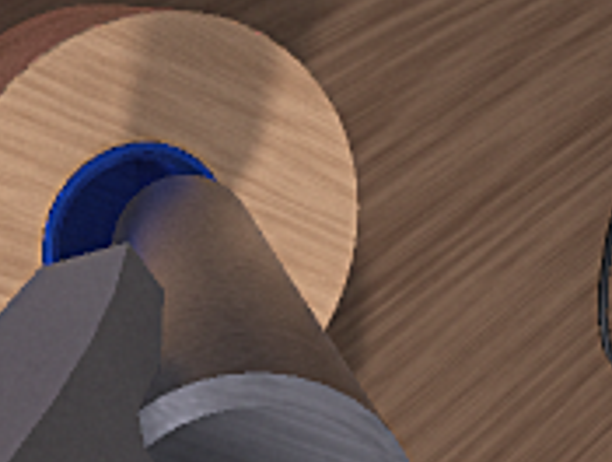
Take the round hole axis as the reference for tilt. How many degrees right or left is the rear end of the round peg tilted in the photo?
19.0° left.
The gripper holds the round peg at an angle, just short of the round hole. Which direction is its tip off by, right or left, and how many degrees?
Right, 19.0 degrees
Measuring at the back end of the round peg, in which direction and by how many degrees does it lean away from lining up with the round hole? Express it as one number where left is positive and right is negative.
+19.0°
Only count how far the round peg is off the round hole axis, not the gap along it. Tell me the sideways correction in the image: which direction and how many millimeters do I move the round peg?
Left, 8 mm
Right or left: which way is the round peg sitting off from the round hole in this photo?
right
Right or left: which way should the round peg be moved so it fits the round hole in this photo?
left
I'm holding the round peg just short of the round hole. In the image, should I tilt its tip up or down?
Up
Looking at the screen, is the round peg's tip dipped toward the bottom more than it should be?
Yes
